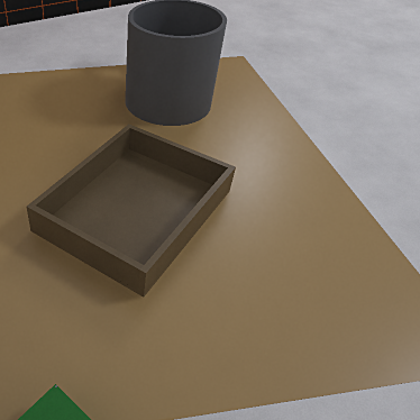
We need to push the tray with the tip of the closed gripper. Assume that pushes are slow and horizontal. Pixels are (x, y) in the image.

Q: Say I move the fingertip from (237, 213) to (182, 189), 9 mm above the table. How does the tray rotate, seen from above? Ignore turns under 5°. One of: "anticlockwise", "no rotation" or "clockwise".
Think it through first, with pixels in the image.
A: In the image, it goes mostly left.
The center of mass is at (134, 202).
The push's line passes above the center of mass.
Pushing left, above the center of mass, turns it counterclockwise.
Answer: anticlockwise
